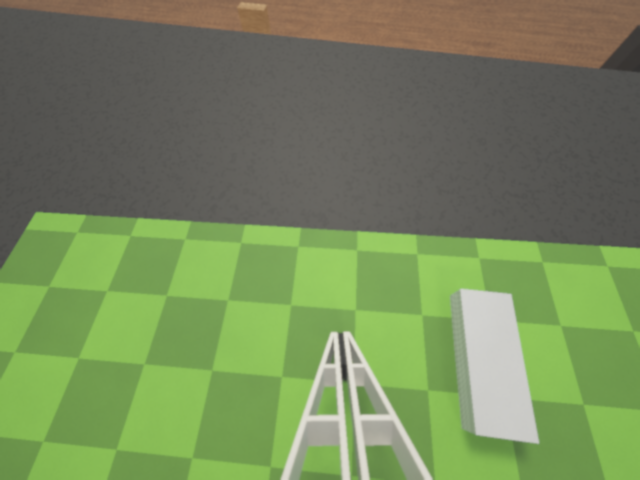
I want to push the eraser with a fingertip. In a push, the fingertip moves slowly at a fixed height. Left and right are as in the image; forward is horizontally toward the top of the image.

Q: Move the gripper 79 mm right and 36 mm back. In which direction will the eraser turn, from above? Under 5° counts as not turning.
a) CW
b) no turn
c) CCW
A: c

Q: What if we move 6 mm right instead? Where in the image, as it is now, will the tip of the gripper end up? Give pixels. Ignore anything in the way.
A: (353, 340)
